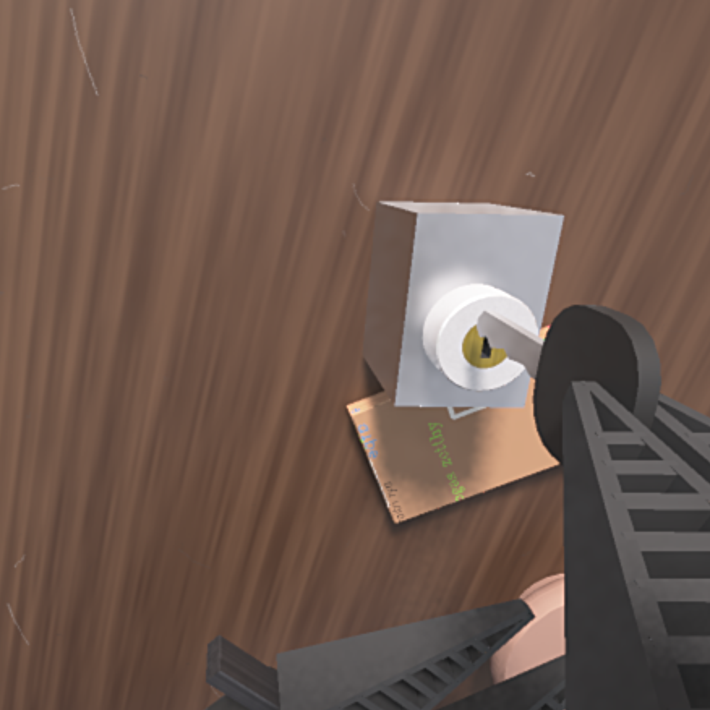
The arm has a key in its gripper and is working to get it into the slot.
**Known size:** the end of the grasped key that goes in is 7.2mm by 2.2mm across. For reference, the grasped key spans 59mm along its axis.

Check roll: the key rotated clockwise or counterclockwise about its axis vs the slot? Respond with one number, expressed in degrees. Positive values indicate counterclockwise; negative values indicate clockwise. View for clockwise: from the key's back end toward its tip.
0.0

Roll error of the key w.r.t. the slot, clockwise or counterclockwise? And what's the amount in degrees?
0.0°

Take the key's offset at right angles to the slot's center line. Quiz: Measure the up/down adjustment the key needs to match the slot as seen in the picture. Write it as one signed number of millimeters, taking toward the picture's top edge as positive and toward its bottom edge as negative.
-7.6 mm

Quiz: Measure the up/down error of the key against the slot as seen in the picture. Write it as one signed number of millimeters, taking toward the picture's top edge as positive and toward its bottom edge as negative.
+7.6 mm
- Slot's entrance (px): (487,344)
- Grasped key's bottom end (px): (481,322)
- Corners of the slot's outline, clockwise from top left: (485,330), (495,330), (490,358), (480,358)
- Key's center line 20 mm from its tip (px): (518,346)
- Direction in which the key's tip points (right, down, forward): [-0.01, -0.36, 0.93]
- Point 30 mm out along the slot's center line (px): (544,386)
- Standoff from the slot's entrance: 6.4 mm
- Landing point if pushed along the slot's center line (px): (471,315)
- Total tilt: 0.0°
